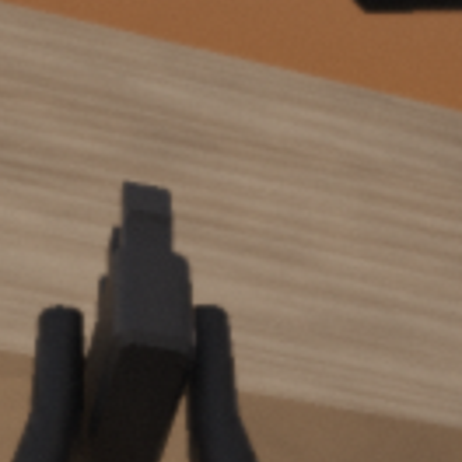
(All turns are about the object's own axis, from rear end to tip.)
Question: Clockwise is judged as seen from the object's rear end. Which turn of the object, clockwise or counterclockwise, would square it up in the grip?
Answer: counterclockwise
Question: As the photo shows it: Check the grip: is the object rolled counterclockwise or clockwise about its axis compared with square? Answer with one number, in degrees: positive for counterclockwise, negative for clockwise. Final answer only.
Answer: -12.9
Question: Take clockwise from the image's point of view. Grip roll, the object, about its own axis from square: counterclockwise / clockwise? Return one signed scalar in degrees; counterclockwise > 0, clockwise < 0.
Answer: -12.9
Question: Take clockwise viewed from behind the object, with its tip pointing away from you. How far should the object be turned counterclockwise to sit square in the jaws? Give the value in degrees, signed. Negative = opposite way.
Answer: 12.9
